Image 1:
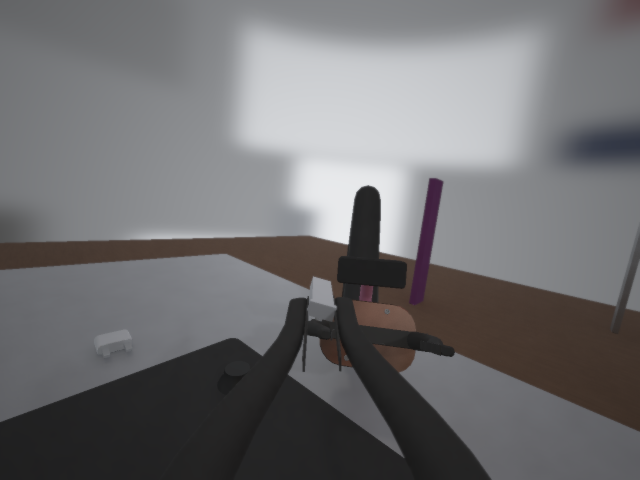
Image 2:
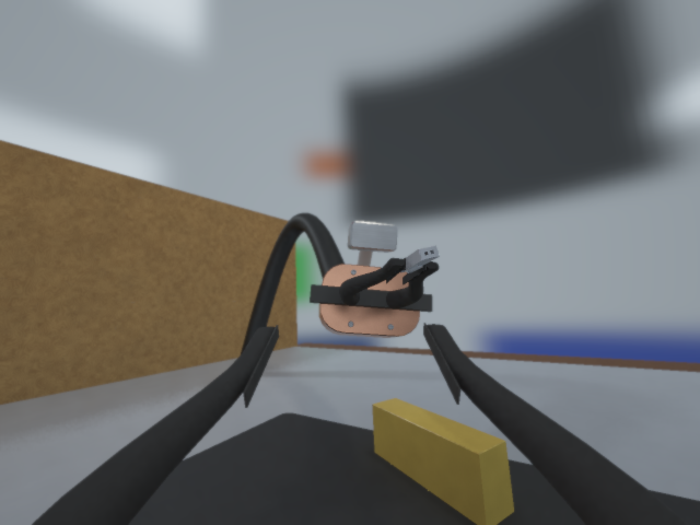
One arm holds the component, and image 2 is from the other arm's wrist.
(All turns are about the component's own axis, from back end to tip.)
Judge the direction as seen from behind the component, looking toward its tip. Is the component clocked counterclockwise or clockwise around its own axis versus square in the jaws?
Clockwise

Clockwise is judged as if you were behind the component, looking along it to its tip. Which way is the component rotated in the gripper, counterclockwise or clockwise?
Clockwise
